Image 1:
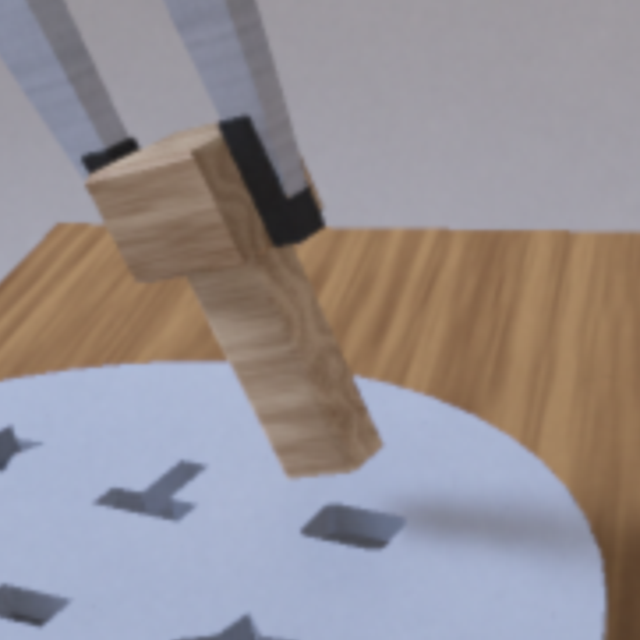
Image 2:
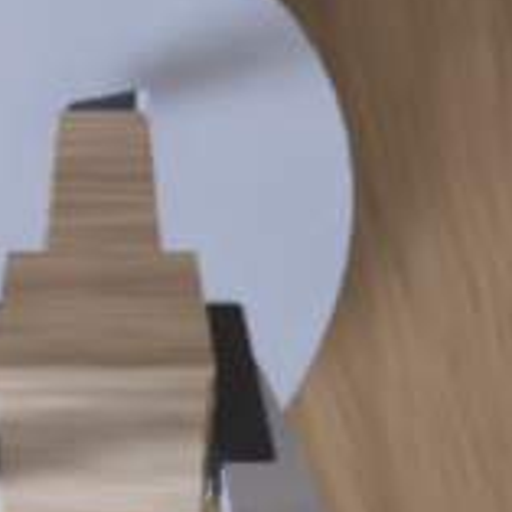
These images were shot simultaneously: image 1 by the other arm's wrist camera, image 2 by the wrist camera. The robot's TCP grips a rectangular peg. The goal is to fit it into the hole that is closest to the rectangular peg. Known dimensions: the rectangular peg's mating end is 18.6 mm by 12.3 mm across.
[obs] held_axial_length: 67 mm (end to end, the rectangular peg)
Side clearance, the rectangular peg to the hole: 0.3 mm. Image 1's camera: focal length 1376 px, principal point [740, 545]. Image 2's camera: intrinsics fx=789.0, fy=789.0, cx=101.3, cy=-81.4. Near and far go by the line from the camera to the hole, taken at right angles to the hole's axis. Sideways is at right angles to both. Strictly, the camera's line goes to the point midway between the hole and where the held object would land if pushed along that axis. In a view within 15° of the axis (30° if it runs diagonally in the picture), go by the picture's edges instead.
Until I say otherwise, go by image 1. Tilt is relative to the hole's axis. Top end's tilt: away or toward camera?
away
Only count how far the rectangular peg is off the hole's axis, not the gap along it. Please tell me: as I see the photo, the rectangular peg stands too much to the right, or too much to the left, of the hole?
Too much to the left
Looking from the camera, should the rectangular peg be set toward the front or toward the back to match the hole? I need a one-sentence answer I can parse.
It should be set toward the front.
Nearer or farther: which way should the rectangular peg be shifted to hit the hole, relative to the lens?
Nearer
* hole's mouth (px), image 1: [353, 526]
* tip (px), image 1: [335, 460]
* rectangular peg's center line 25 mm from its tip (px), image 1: [282, 350]
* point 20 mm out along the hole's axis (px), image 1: [340, 442]
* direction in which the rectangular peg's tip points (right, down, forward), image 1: [0.27, 0.83, 0.48]
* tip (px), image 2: [101, 137]
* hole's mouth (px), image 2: [107, 121]
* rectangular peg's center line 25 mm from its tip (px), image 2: [101, 221]
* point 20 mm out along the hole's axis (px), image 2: [140, 174]
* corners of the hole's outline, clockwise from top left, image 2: [63, 103], [148, 87], [149, 138], [66, 156]
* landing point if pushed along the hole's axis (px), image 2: [84, 107]
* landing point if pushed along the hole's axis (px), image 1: [343, 510]
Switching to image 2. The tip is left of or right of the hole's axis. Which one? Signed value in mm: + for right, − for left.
-2.6
